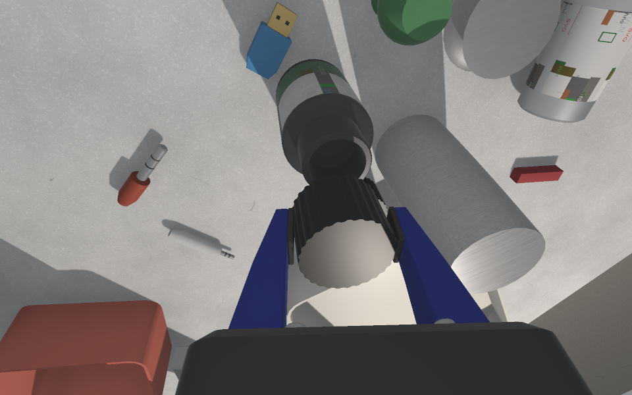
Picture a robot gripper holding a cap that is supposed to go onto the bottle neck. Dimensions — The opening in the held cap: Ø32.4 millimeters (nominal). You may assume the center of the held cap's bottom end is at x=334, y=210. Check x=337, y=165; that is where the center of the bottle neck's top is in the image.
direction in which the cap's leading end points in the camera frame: [-0.14, -0.62, 0.77]
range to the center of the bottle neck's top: 14.5 cm
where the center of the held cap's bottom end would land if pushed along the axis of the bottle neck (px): x=327, y=187
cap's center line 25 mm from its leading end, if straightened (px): x=347, y=254
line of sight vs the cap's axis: 42 deg
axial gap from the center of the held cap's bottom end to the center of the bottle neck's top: 16.2 mm
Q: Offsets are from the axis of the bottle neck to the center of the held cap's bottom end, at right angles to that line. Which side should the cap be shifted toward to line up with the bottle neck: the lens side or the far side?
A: the lens side
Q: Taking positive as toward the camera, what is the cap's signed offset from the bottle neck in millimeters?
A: -9.8 mm
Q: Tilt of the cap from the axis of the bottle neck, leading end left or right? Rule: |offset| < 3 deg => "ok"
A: ok
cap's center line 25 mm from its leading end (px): x=347, y=254
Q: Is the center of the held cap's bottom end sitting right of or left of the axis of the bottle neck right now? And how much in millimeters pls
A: left, 7.2 mm
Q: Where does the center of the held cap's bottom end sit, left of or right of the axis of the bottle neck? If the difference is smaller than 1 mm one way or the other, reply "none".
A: left
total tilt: 0 deg
